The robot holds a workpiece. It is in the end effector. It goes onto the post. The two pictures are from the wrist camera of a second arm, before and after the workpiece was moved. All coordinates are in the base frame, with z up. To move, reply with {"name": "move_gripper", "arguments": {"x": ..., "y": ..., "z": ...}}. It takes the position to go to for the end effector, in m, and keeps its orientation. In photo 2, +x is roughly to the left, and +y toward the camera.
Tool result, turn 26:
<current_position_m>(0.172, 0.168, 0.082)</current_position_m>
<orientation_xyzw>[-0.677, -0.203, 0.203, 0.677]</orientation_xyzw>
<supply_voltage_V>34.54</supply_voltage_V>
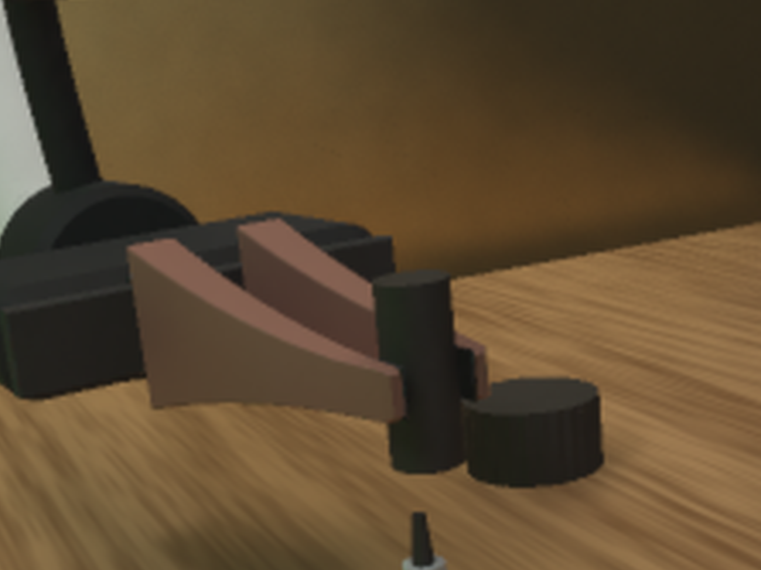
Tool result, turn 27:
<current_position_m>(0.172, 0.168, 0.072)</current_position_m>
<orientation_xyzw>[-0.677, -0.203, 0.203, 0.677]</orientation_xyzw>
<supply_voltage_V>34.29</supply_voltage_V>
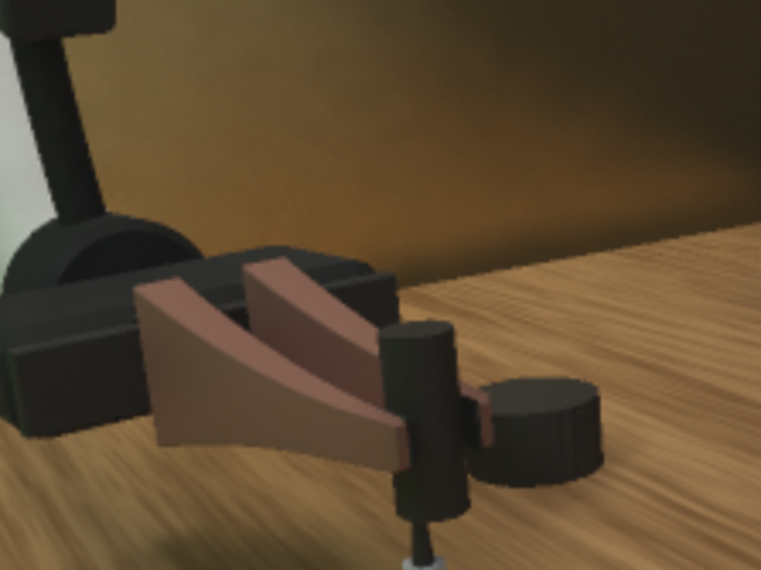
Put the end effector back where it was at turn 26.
{"name": "move_gripper", "arguments": {"x": 0.172, "y": 0.168, "z": 0.082}}

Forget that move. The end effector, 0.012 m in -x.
{"name": "move_gripper", "arguments": {"x": 0.160, "y": 0.168, "z": 0.072}}
